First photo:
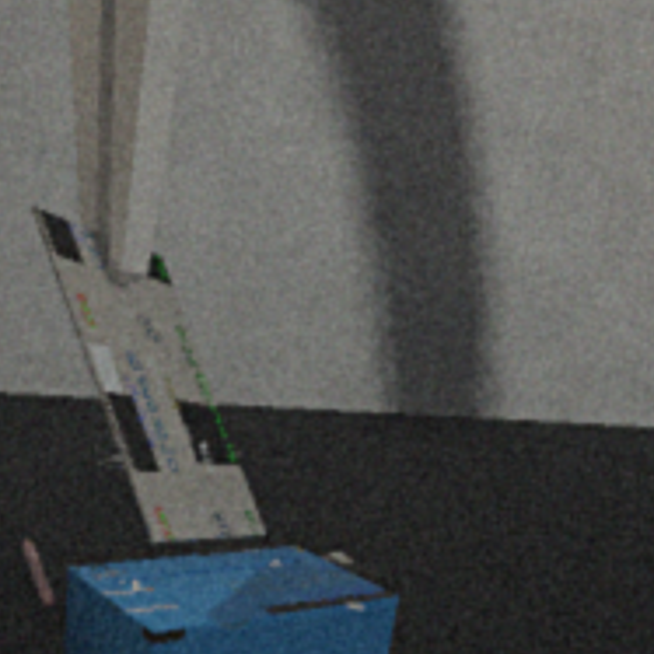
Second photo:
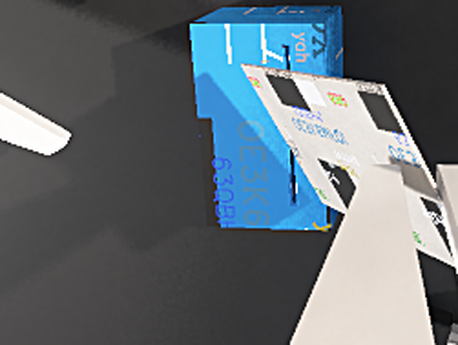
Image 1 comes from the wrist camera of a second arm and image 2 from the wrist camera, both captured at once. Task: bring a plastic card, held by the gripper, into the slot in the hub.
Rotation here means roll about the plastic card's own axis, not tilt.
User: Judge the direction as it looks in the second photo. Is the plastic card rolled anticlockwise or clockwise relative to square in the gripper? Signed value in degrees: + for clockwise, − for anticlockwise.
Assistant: -32
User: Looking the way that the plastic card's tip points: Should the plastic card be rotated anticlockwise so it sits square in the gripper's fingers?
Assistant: No
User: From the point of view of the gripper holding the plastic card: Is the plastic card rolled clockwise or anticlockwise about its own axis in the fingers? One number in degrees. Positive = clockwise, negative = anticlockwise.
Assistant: -32
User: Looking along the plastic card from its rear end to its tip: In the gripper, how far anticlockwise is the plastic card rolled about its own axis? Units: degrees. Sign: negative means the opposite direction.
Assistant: +32
